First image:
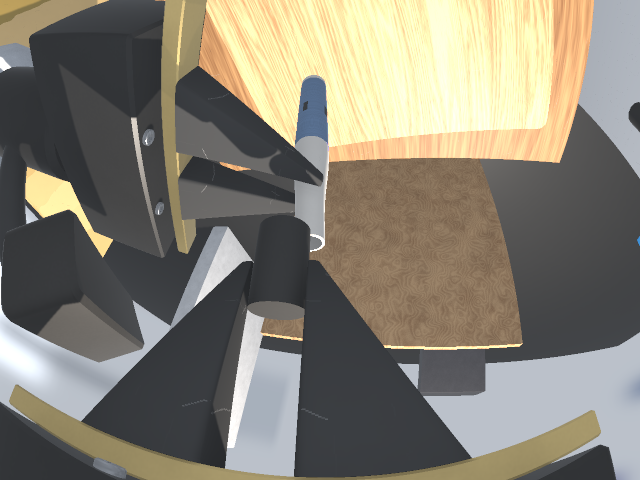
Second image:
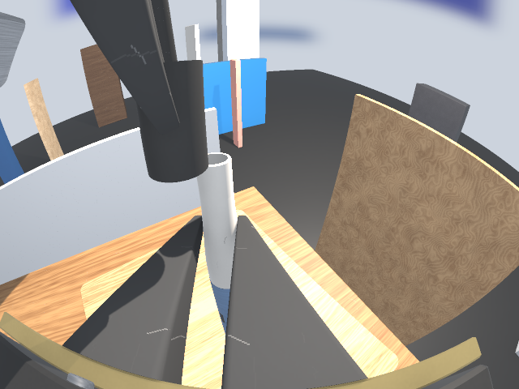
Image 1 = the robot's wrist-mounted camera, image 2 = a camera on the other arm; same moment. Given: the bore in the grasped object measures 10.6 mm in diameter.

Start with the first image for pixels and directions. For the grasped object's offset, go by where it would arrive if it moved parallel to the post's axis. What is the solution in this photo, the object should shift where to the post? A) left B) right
B

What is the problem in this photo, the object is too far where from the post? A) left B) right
A

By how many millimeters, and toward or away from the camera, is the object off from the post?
8.5 mm toward the camera.

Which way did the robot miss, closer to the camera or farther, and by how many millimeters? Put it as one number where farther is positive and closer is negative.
-8.5 mm

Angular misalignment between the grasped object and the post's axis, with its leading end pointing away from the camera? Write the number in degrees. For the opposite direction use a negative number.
-1

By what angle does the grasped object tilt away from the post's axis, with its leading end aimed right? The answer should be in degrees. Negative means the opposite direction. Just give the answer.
1
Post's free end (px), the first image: (309, 243)
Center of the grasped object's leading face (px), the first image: (284, 230)
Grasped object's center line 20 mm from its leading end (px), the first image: (278, 296)
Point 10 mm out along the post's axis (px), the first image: (308, 271)
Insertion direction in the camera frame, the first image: [0.00, -0.82, 0.57]
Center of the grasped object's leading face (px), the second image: (178, 168)
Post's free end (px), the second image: (212, 158)
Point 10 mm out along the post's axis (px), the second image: (209, 122)
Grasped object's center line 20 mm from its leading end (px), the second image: (168, 82)
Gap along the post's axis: 0.14 cm
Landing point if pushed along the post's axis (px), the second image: (179, 173)
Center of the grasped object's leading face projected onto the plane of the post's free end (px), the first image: (285, 226)
